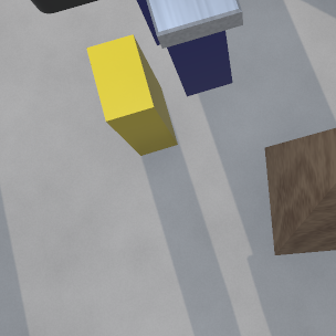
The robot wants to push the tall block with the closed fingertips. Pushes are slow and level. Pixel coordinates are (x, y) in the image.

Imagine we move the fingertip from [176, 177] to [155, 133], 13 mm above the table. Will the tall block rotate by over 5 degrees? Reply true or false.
false
